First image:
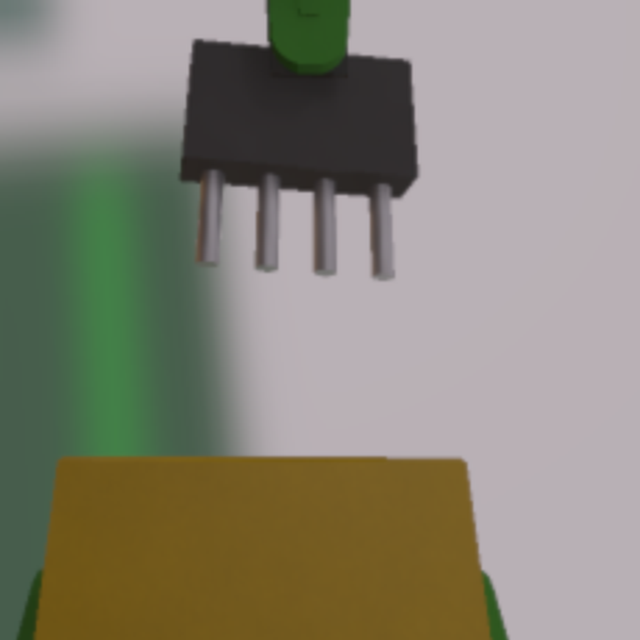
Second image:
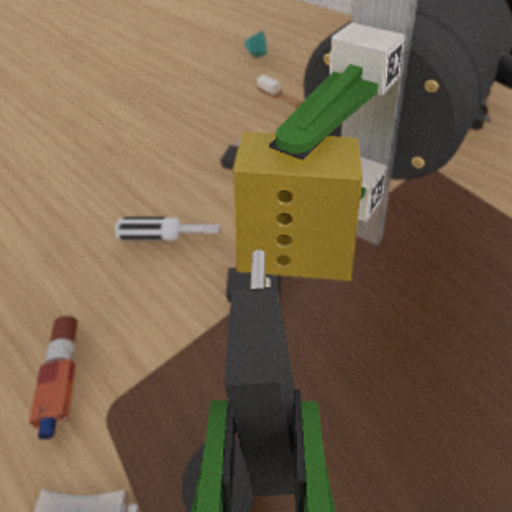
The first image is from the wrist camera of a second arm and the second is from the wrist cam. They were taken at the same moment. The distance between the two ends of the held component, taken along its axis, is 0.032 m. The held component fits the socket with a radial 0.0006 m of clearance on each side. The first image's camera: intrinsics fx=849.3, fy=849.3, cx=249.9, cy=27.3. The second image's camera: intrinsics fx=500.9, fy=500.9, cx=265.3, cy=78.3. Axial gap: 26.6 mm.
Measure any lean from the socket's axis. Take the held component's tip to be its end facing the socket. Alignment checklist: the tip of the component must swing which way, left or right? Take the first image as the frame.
right
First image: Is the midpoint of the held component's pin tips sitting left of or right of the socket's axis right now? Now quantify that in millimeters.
5.6 mm right
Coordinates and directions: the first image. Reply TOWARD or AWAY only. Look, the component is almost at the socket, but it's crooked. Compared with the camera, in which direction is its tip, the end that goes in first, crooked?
AWAY
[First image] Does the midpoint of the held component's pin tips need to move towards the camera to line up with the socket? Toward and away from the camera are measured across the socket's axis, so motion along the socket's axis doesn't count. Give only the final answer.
Yes
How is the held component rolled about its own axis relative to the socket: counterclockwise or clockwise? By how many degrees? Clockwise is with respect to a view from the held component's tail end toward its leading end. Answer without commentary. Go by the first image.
8 degrees counterclockwise
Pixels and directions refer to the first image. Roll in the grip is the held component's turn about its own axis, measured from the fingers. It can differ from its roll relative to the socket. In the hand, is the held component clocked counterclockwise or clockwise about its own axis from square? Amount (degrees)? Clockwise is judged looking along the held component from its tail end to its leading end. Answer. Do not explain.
8 degrees counterclockwise
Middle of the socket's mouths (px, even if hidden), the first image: [253, 490]
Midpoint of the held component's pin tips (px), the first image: [295, 271]
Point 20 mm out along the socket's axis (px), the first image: [253, 313]
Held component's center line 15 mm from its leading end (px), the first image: [297, 166]
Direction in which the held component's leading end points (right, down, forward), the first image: [-0.04, 0.85, -0.52]
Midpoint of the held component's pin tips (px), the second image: [266, 294]
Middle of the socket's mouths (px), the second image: [284, 230]
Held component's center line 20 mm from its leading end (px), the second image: [265, 377]
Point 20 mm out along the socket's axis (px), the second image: [279, 288]
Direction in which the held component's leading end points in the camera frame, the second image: [0.01, -0.42, 0.91]
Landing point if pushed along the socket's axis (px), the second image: [275, 214]
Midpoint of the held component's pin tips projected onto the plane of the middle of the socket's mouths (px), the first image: [302, 494]
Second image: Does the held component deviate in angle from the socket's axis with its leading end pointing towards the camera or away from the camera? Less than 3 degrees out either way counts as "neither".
neither
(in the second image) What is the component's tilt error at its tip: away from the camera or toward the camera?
The tip is off by 2° away from the camera.
